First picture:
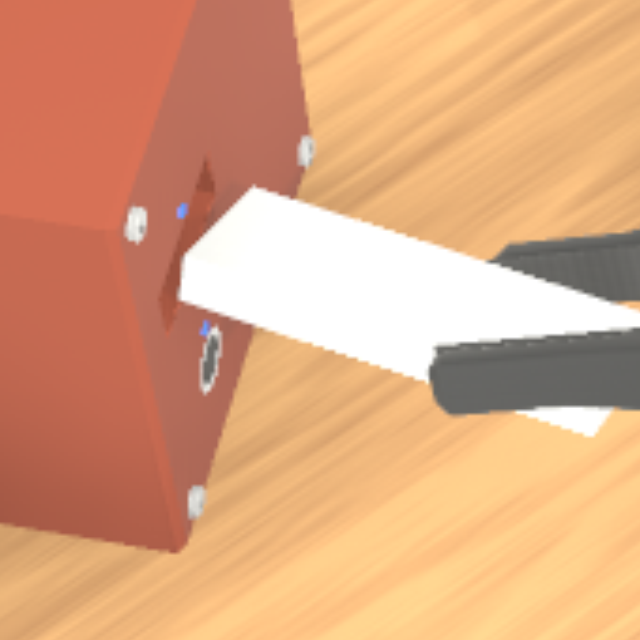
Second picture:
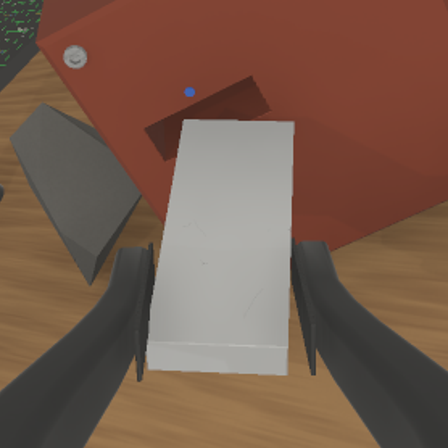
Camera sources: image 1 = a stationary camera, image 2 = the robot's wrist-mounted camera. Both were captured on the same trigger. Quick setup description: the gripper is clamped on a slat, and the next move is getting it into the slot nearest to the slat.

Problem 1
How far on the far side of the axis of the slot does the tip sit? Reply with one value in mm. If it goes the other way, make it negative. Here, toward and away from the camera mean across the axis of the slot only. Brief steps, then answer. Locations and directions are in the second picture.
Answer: The second picture: tip at (238, 133), slot at (207, 120)
The first picture: tip at (215, 241), slot at (187, 244)
Let g be the gap along the axis, d the offset away from the second picture's camera, and s the offset to the right in the second picture
s ≈ 5.9 mm
In the second picture it looks 3.4 mm out along the axis: 0.5 g + 0.86 d - 0.03 s = 3.4
In the first picture it looks 3.6 mm out along the axis: 0.97 g + 0.14 d + 0.2 s = 3.6
Solving: g = 2.1 mm, d = 3.0 mm
Answer: 3.0

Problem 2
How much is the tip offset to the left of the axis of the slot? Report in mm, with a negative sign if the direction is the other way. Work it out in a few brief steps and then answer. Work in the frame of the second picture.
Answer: Tip at (238, 133), slot at (207, 120)
Gap along the axis ≈ 2.0 mm
Pushed straight in, it lands at (237, 128)
Its miss has a component of 29.1 px to the right
Scale that way ≈ 4.96 px/mm
Offset = 29.1 / 4.96 = 5.9 mm
Answer: -5.9

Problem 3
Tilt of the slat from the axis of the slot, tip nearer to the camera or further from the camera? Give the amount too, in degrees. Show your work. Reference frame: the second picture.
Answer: Tip at (238, 133)
50 mm back along its center line: (220, 316)
If it were straight, that would be at (266, 295)
The difference has a component of 17.9 px further from the camera
At about 4.72 px/mm, that's 17.9 / 4.72 = 3.8 mm
Its tail end leans asin(3.8 / 50) = 4° that way, so its tip points nearer to the camera
Answer: nearer, 4 degrees

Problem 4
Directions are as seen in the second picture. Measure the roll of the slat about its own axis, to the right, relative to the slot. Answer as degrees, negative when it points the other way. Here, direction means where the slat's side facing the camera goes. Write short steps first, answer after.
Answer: Across its tip, its midline runs from (184, 132) to (293, 134)
Matched to the slot, that would run from (191, 151) to (288, 115)
So it's rolled about 26° to the right
Answer: 26

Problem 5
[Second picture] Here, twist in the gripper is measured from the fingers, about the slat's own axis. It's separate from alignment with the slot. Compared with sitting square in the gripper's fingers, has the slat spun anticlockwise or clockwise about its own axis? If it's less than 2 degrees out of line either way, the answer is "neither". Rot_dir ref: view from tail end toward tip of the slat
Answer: neither

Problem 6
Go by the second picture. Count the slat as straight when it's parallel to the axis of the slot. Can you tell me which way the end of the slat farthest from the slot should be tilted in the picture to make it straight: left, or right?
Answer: Right

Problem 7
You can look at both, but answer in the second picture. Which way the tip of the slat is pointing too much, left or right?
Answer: It points too much to the right.
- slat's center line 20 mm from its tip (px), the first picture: (352, 286)
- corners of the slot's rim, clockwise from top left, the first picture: (207, 152), (215, 193), (167, 338), (159, 298)
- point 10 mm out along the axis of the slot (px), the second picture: (210, 146)
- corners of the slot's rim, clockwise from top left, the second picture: (143, 129), (251, 76), (271, 111), (165, 161)
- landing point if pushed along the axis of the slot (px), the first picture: (200, 239)

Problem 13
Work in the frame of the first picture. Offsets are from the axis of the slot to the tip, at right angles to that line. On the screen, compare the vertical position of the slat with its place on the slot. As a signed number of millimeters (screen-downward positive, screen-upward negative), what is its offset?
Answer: -1.0 mm

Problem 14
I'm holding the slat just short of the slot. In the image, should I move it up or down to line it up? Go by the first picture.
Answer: down
